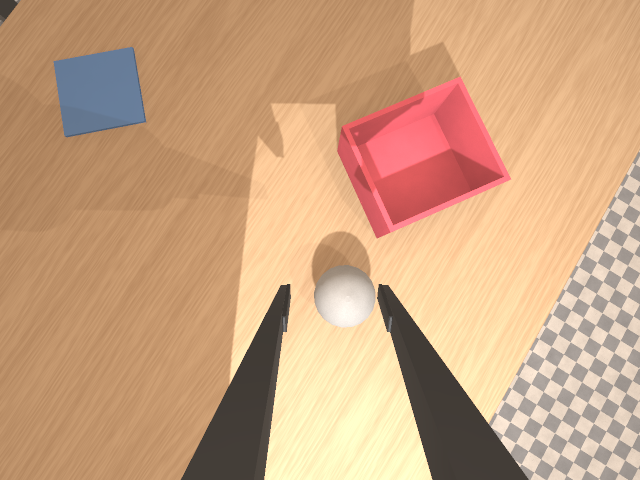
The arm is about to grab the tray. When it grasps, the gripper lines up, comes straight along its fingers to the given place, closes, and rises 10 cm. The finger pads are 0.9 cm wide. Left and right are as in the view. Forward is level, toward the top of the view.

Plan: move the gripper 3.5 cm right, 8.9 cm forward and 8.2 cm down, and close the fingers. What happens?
It's held firmly, and lifts cleanly.
